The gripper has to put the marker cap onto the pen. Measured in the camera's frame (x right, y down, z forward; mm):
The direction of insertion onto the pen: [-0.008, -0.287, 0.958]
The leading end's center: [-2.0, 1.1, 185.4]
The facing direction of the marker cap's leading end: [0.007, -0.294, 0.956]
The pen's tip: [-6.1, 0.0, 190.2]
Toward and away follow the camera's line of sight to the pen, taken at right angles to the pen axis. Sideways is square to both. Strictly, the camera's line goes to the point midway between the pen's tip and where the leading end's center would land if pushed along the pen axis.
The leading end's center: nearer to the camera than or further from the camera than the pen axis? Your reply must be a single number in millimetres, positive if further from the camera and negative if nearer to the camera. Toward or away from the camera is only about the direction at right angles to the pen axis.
-0.5
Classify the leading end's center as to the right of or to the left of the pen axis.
right
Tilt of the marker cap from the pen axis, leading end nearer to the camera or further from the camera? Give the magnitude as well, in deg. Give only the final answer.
0°
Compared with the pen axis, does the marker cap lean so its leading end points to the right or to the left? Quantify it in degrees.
right, 1°
